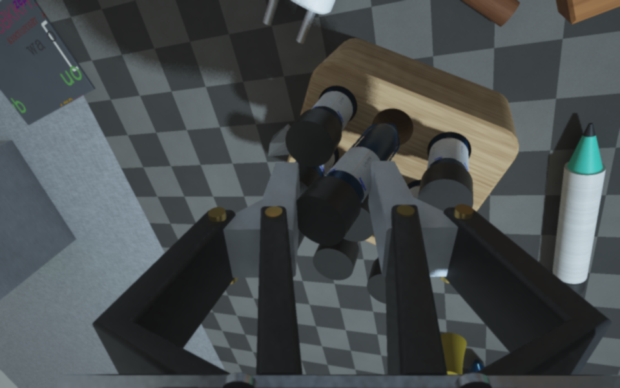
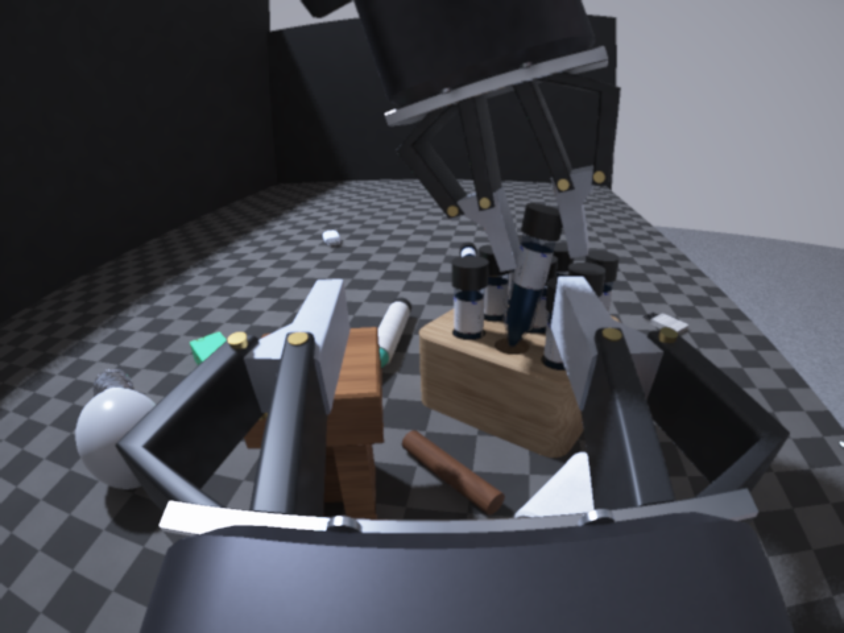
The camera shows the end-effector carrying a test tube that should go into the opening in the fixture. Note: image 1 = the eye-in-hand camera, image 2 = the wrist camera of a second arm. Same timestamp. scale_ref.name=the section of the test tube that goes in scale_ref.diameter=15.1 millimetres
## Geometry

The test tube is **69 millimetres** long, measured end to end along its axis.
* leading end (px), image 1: (392, 127)
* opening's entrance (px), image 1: (392, 127)
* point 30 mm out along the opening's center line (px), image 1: (380, 161)
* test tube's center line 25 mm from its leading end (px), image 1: (371, 154)
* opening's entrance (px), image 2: (512, 346)
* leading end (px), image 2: (511, 345)
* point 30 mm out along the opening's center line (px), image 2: (515, 289)
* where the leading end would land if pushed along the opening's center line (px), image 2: (511, 346)
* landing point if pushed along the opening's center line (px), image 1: (392, 126)
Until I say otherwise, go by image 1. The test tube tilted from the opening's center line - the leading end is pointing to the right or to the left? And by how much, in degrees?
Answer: 9.1° right
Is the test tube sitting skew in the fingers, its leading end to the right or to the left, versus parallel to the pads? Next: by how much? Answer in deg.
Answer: 27.3° right
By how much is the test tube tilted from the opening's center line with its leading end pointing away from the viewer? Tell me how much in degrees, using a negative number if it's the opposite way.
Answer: -4.0
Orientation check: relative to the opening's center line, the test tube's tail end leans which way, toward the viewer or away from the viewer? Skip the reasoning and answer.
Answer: away
